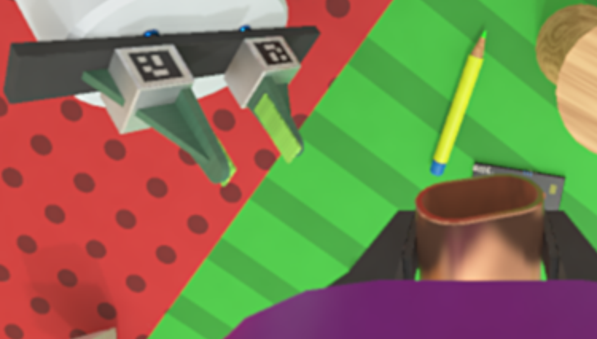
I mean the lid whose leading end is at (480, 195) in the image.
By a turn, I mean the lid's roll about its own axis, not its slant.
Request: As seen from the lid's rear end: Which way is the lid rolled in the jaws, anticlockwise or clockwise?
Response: clockwise
